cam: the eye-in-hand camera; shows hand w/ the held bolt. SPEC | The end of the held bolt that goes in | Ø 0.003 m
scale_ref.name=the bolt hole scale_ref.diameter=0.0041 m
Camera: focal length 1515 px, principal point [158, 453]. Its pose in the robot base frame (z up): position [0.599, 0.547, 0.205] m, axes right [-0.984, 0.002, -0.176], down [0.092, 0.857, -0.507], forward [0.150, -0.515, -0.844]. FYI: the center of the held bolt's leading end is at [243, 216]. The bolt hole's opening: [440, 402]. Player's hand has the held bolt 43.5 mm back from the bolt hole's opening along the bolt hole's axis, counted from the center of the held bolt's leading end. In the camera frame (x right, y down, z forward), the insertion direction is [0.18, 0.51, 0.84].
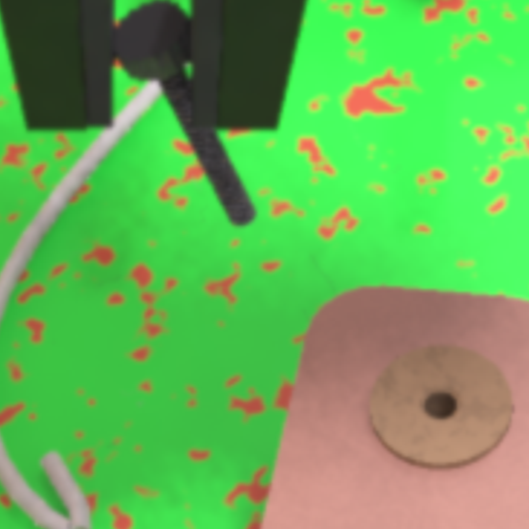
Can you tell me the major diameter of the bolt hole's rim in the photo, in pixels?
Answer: 34 px

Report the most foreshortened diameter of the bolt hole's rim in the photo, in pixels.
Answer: 28 px

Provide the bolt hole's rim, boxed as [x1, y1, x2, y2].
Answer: [423, 389, 457, 417]

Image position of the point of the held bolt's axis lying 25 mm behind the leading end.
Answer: [154, 41]

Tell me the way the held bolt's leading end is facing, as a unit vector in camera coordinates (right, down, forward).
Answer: [0.36, 0.49, 0.80]

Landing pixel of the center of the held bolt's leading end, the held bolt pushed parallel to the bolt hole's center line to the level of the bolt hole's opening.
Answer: [288, 439]

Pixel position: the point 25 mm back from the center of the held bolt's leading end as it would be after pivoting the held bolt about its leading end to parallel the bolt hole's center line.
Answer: [206, 32]

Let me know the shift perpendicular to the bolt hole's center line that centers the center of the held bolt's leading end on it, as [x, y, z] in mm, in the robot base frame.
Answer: [-19.0, -3.3, 0.0]

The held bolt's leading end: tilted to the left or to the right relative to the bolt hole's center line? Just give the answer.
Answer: right

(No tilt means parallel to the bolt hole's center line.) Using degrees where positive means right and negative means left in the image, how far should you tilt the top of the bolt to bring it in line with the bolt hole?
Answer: 11°

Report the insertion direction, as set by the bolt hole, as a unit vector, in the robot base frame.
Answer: [0.00, 0.00, -1.00]

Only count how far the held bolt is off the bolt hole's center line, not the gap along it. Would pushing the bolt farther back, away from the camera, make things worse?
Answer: No

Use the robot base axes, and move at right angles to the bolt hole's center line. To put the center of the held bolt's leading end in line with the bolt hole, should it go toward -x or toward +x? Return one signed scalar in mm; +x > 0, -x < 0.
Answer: -19.0

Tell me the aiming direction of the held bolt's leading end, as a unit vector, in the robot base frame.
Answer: [-0.19, 0.01, -0.98]

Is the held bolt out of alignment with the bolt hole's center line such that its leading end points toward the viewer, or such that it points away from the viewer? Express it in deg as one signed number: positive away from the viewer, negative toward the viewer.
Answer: -1
